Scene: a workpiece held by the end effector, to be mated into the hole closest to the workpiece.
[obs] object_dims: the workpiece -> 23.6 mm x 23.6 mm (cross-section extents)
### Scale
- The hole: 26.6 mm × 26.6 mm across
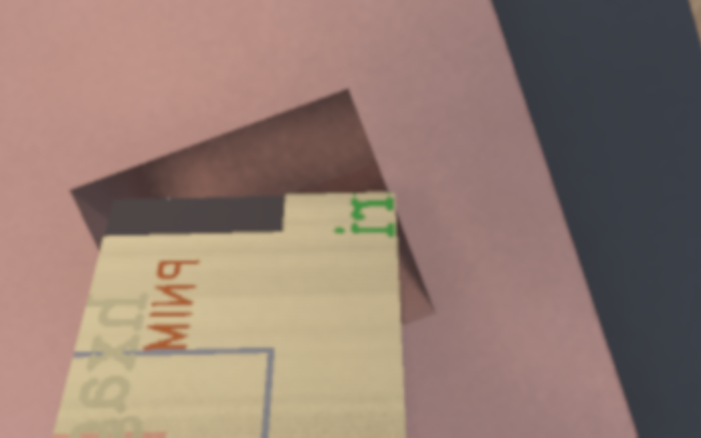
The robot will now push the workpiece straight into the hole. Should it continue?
No. Tilt the workpiece's tail end 8° right, pivoting on its tip. Twist it 17° counterclockwise, as seen from its tail end. Then slide it straight in.

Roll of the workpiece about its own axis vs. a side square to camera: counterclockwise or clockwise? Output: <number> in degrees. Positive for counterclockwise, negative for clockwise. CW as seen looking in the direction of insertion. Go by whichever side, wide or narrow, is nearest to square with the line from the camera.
7

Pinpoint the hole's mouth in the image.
(259, 253)

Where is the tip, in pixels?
(261, 305)

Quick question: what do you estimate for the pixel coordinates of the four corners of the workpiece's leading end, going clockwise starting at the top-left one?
(120, 200), (388, 194), (393, 403), (143, 409)

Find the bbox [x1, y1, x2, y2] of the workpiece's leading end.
[120, 194, 393, 409]

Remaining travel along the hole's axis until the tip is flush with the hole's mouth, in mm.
8 mm

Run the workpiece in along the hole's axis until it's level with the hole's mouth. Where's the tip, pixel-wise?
(255, 249)
